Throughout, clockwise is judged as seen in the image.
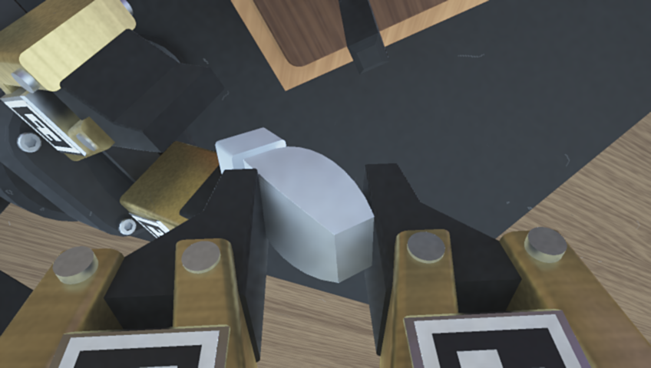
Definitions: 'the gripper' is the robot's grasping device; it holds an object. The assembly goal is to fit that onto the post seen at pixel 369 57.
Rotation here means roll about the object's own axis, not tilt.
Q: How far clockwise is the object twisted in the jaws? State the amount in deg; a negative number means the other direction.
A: -4.0
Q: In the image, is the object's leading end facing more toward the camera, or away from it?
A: Away
